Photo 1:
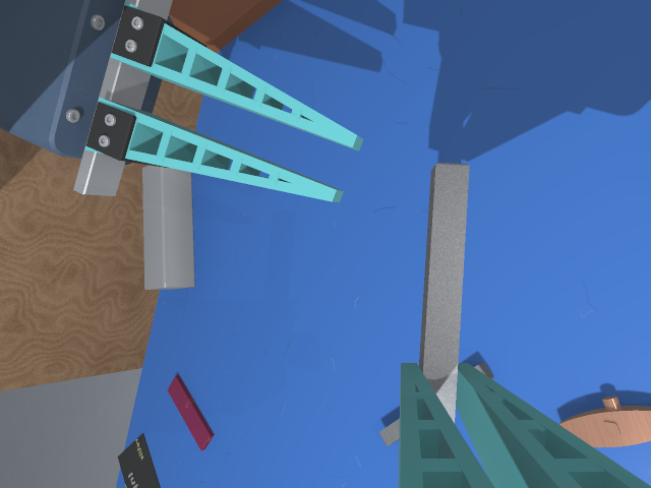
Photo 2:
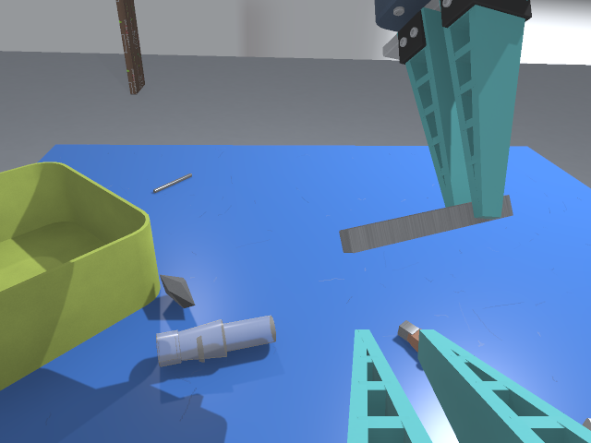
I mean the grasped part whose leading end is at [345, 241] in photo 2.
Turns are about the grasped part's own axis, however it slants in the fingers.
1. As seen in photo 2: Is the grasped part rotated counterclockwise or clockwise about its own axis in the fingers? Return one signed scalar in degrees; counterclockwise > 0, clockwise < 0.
-5
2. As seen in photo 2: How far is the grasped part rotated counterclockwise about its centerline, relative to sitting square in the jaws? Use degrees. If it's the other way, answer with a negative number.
-5
